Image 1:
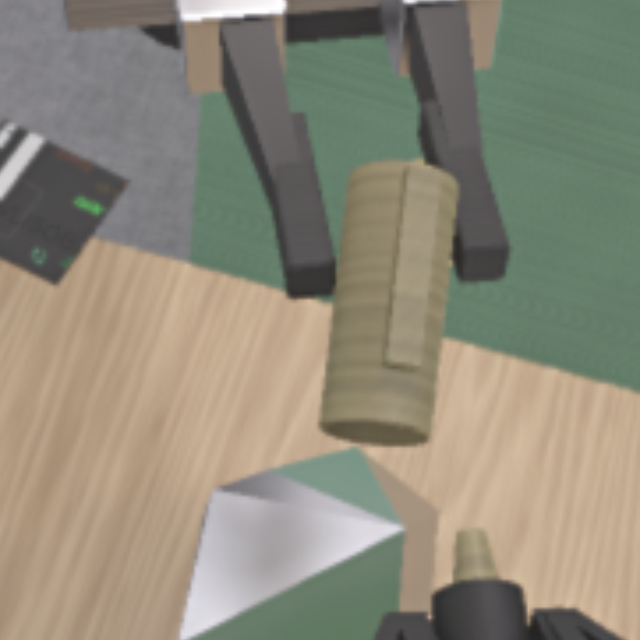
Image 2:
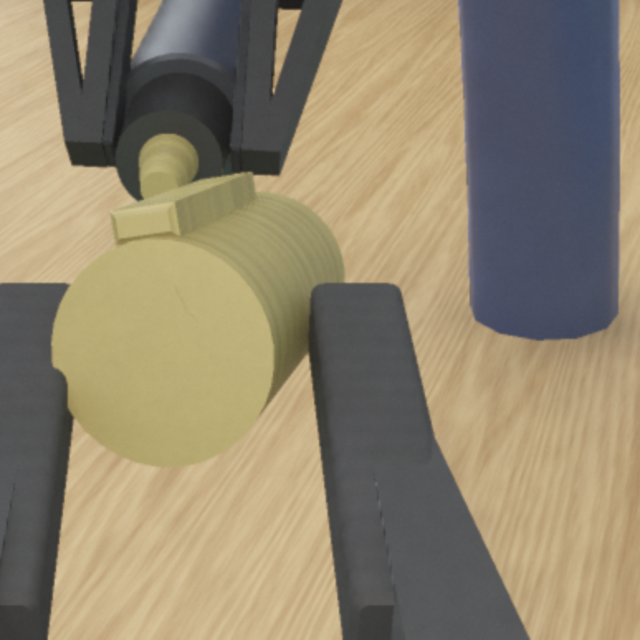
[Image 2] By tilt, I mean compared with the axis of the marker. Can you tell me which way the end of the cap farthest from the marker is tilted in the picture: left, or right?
Left
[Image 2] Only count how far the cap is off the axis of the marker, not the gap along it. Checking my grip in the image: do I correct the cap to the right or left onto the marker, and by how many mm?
Left, 12 mm
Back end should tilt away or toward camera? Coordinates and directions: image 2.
away
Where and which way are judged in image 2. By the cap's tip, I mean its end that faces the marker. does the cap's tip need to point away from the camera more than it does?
no
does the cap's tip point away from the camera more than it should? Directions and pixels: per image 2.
yes
